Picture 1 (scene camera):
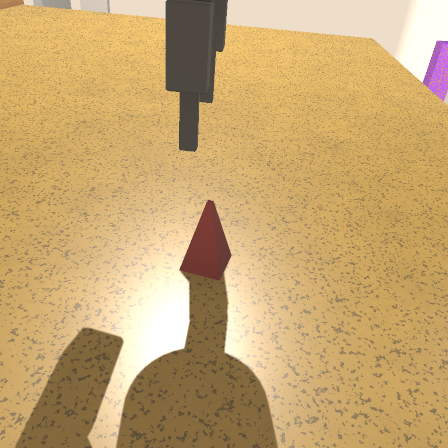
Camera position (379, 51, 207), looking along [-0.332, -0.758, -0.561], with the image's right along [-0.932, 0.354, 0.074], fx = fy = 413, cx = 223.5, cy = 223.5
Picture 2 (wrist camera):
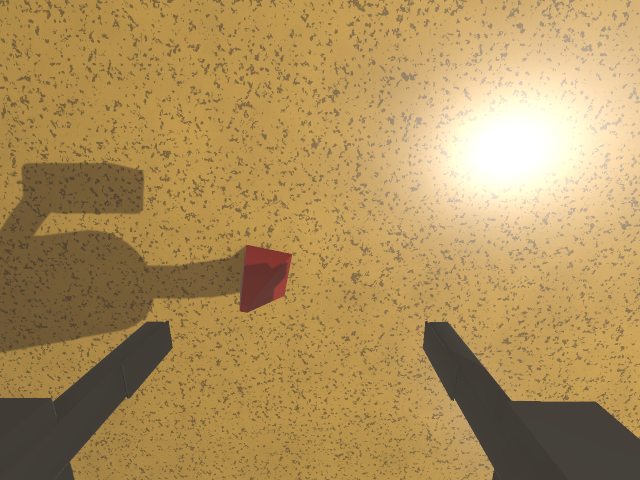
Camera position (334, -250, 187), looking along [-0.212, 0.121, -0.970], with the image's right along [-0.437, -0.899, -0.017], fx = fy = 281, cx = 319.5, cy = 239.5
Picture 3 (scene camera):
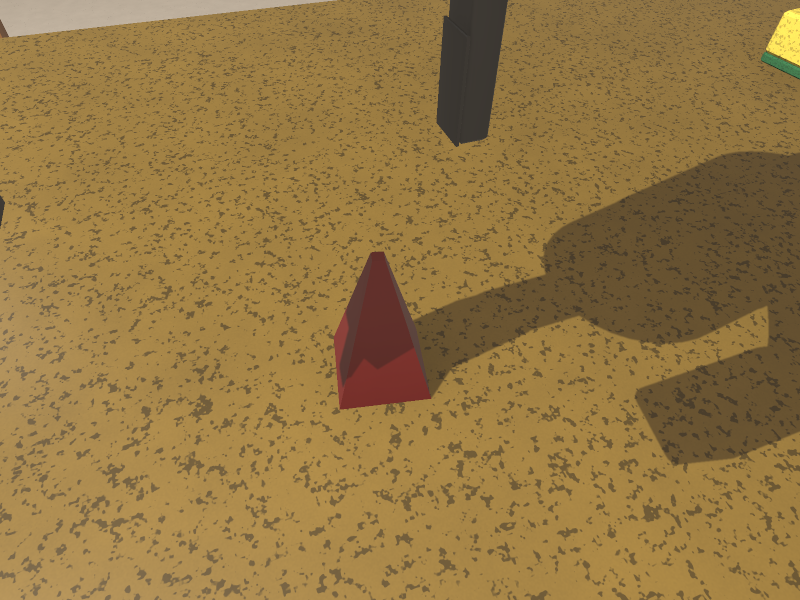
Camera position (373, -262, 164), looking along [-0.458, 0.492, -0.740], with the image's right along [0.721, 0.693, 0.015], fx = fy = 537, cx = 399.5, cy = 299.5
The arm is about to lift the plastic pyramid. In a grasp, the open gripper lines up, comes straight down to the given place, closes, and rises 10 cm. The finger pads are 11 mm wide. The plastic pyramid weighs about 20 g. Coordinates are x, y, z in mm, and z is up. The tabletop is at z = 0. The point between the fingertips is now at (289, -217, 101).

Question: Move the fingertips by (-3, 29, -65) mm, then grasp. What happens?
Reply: It's held firmly, and lifts cleanly.

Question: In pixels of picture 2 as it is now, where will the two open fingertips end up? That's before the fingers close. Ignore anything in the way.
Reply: (190, 294) and (339, 294)

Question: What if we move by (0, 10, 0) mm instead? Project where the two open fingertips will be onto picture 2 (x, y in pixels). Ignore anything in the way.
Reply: (147, 344) and (397, 345)

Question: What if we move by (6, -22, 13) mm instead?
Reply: (198, 314) and (506, 314)

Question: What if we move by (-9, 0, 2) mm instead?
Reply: (181, 358) and (435, 359)
